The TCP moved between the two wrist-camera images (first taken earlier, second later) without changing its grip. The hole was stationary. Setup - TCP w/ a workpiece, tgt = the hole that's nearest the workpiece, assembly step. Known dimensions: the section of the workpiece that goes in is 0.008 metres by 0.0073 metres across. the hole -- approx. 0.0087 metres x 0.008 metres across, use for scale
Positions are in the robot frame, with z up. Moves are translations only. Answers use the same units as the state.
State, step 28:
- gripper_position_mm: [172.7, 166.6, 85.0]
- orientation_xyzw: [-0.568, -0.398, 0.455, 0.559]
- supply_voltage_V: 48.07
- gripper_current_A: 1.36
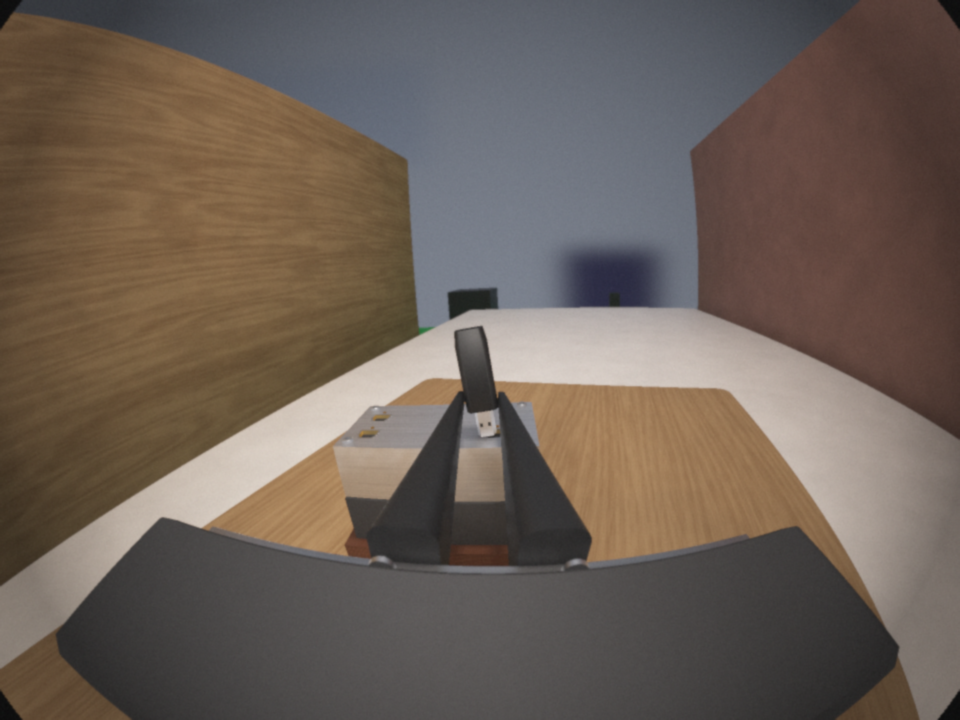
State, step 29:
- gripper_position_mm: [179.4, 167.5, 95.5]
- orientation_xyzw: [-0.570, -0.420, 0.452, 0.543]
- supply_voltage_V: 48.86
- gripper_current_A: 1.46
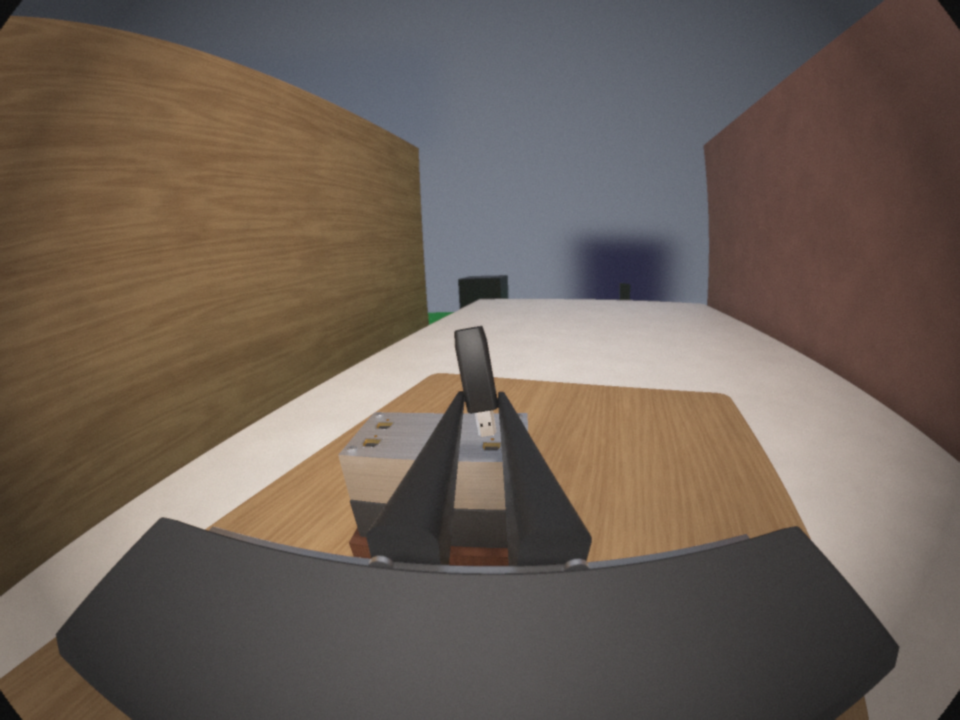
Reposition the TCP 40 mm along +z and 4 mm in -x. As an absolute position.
[175.4, 167.5, 135.5]
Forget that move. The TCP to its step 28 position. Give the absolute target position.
[172.7, 166.6, 85.0]
